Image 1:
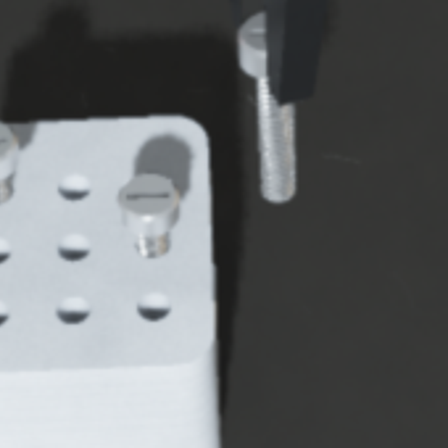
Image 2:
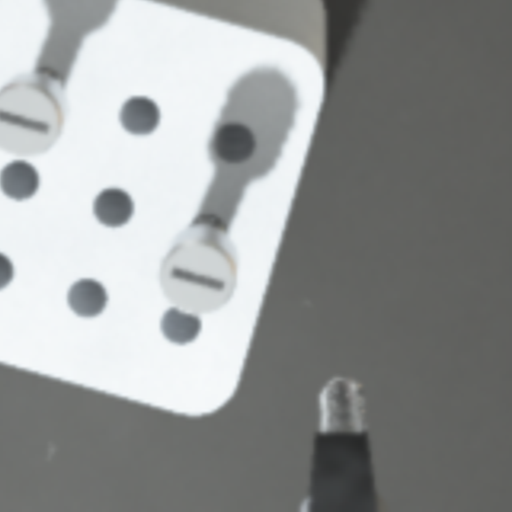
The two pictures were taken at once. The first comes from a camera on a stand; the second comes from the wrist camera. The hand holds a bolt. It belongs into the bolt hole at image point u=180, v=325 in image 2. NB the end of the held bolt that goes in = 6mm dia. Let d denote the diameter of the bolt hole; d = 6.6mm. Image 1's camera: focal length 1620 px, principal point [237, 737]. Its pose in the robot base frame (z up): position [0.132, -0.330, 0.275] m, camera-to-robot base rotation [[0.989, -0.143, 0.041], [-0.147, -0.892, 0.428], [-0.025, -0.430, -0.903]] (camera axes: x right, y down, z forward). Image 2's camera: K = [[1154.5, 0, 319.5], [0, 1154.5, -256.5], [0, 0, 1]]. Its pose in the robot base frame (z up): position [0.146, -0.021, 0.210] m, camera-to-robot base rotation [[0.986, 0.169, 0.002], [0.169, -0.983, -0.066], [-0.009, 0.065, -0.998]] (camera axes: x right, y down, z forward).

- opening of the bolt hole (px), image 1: [154, 307]
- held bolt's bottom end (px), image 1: [278, 190]
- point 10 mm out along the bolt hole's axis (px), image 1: [150, 270]
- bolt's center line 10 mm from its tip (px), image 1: [277, 145]
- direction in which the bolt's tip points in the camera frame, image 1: [0.05, 0.49, 0.87]
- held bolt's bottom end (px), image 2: [342, 396]
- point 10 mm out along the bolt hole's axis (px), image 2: [171, 363]
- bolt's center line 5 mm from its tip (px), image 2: [343, 417]
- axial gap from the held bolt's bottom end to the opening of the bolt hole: 20 mm
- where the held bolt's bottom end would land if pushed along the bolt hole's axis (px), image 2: [341, 317]
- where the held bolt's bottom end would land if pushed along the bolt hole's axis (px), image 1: [278, 267]

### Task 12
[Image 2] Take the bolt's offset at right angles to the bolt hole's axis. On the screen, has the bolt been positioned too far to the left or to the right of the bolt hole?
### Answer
It has been positioned too far to the right.

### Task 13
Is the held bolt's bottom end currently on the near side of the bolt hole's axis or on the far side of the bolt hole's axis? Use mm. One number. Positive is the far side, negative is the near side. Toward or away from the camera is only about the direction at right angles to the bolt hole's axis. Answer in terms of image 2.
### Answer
-4

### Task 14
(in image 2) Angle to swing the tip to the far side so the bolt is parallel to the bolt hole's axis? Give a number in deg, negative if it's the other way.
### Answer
-4

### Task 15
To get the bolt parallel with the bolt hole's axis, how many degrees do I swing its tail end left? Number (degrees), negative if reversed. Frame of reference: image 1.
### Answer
-1

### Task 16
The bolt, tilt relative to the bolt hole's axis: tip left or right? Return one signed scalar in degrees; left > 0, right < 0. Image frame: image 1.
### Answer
-1

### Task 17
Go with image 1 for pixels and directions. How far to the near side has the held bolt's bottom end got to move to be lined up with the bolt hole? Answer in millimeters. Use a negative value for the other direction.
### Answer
8

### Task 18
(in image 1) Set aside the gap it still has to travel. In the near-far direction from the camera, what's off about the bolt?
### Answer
It's too far from the camera.
